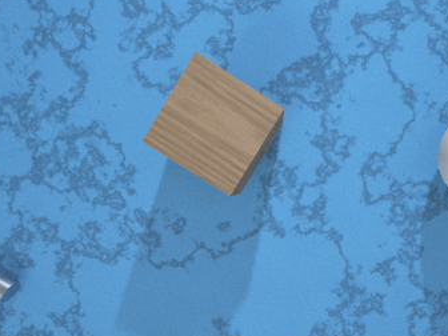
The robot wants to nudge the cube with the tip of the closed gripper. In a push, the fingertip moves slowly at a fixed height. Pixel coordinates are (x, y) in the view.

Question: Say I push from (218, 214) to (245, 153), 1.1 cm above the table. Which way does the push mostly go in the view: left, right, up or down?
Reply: up

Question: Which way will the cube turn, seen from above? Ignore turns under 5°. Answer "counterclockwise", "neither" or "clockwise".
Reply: counterclockwise
